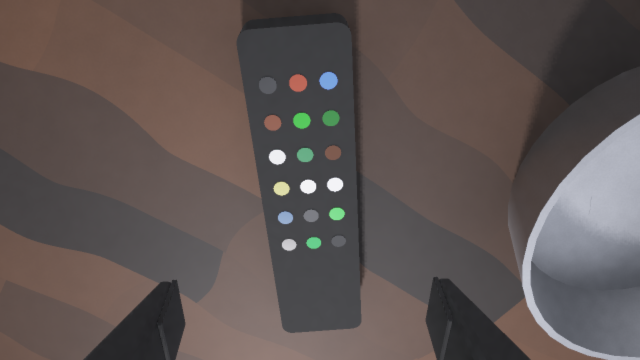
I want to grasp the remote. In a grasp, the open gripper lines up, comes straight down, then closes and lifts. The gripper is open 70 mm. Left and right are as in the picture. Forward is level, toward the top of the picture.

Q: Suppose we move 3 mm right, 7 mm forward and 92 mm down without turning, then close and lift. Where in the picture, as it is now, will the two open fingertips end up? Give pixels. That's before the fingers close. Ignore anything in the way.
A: (233, 138) and (389, 138)

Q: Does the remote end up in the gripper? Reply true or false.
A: true

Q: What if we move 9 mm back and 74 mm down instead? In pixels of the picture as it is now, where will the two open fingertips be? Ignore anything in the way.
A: (224, 190) and (386, 189)

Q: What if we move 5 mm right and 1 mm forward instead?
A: (198, 298) and (445, 295)
